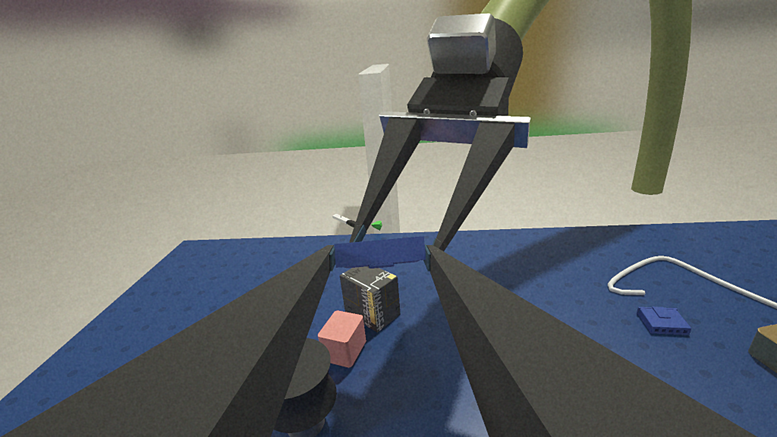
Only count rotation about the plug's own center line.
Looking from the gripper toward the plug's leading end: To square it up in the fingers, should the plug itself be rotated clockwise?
Yes
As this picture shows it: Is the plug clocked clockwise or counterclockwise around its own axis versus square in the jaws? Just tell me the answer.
Counterclockwise
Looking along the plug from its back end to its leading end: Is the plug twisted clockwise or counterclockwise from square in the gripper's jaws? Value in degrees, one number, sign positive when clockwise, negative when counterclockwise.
-5
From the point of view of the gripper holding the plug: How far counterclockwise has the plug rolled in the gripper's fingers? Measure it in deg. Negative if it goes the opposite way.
5
